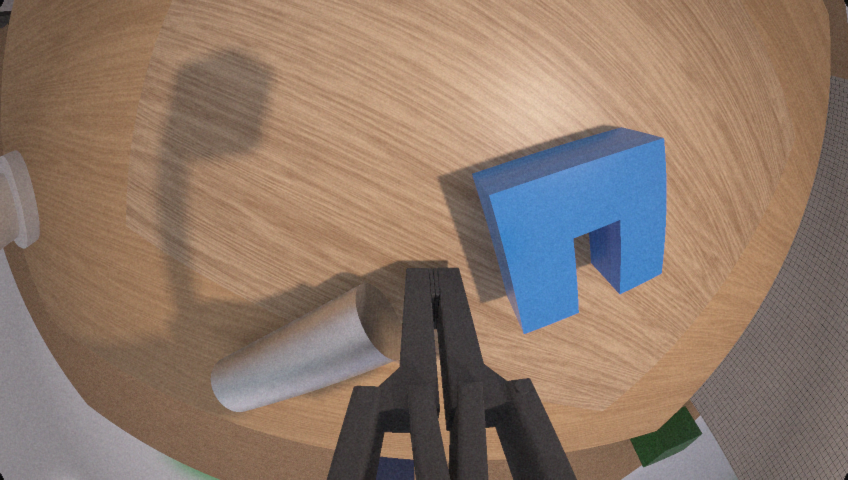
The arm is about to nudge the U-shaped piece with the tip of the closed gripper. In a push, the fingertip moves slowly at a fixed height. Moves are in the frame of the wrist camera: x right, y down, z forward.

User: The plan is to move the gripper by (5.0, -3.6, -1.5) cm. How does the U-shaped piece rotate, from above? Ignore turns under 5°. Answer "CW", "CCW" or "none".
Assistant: CW
